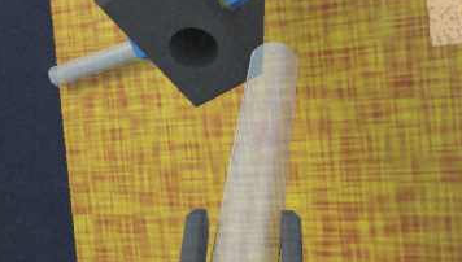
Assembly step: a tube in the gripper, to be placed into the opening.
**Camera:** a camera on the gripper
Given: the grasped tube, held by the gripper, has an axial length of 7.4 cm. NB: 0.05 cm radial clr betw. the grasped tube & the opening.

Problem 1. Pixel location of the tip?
(274, 58)
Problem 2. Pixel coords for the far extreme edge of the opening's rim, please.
(192, 68)
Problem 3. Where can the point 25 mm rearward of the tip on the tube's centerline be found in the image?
(264, 128)
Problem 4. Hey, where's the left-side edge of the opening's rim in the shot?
(169, 45)
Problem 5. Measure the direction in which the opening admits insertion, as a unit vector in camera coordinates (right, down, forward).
[0.06, -0.62, 0.78]
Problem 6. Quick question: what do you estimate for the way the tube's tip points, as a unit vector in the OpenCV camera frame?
[0.15, -0.69, 0.70]
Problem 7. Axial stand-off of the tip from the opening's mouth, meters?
0.003 m
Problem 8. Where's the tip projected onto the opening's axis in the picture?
(192, 55)
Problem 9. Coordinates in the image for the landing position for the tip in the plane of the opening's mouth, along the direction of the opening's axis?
(274, 51)
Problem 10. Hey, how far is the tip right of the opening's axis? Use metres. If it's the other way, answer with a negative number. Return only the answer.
0.022
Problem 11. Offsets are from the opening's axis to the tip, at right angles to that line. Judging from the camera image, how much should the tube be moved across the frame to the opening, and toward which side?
22 mm toward the left
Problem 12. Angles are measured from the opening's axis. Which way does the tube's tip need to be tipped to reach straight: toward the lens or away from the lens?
Away from the lens, by 7°.
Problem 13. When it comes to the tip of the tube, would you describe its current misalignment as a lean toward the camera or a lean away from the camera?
Toward
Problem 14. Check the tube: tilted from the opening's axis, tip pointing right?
Yes
